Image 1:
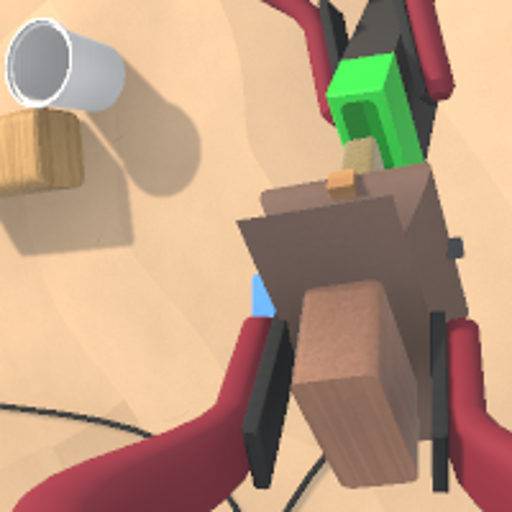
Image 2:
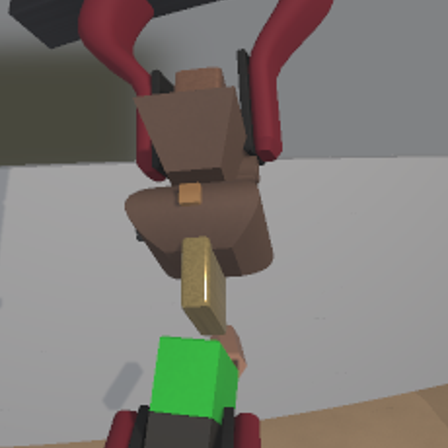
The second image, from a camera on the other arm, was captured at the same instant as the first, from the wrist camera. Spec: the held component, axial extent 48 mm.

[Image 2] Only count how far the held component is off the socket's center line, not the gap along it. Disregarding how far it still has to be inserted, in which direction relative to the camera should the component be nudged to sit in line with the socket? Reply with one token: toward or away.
toward

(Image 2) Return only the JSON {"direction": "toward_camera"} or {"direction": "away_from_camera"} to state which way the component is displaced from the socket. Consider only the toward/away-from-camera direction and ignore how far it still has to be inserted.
{"direction": "away_from_camera"}

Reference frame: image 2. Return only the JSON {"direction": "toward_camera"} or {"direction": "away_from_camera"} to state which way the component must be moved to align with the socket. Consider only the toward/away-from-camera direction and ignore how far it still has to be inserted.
{"direction": "toward_camera"}

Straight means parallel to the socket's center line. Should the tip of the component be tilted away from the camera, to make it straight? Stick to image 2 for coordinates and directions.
Yes

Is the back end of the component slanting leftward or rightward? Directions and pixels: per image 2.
It slants leftward.

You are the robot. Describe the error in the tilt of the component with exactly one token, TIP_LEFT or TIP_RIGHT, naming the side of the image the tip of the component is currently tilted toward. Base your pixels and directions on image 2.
TIP_RIGHT

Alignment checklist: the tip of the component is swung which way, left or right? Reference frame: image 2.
right
